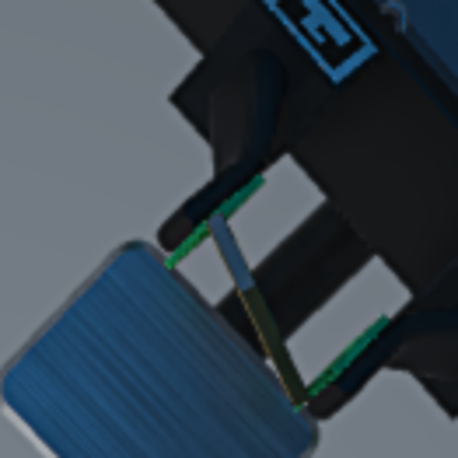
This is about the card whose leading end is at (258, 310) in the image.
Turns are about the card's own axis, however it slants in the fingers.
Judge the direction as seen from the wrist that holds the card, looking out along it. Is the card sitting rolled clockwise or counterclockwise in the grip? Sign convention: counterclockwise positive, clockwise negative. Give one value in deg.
15
